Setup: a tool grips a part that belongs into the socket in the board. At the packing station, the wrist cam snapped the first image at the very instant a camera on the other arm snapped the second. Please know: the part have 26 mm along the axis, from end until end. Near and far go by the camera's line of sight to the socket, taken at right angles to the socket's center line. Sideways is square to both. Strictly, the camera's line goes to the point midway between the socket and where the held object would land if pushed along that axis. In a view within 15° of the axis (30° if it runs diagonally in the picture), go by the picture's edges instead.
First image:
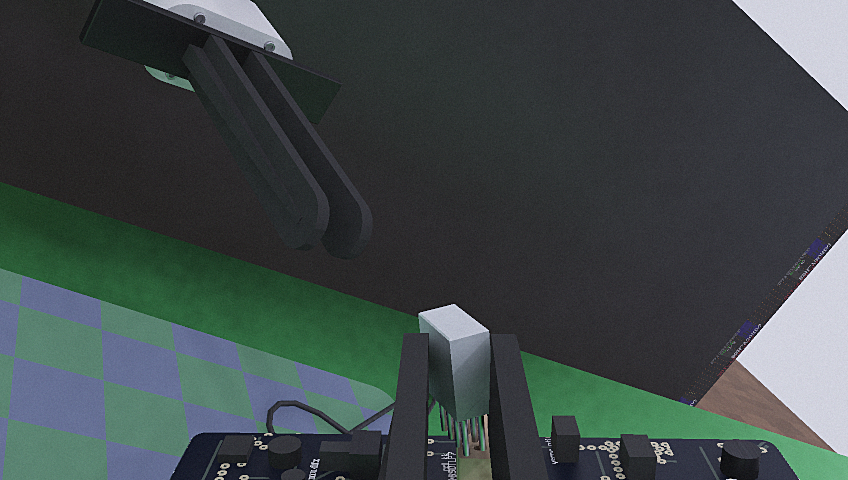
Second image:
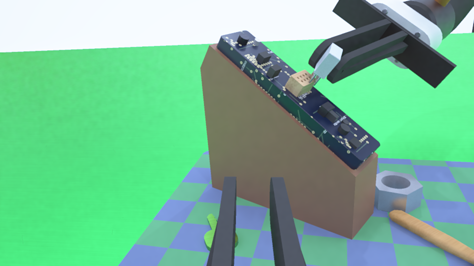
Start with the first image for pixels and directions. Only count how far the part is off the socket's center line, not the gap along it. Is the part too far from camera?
No
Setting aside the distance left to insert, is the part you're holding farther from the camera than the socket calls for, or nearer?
Nearer
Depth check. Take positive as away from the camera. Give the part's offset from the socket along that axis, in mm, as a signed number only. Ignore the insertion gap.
-3.9
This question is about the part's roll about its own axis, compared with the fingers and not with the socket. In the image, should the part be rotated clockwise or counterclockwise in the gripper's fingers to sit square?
clockwise
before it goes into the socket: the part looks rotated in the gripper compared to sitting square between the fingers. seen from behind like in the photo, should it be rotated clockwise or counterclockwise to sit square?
clockwise
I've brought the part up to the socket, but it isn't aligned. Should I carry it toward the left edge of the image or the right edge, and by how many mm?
The right edge, 4.5 mm
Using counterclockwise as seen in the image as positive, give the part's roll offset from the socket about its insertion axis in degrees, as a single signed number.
24
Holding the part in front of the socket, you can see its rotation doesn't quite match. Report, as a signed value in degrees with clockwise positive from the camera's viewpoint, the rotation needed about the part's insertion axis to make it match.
+24 degrees
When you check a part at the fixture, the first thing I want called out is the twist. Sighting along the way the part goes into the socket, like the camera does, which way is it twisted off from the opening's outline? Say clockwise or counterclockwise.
counterclockwise
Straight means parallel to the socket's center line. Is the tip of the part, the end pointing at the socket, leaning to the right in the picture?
Yes
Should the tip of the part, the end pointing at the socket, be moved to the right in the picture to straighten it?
No
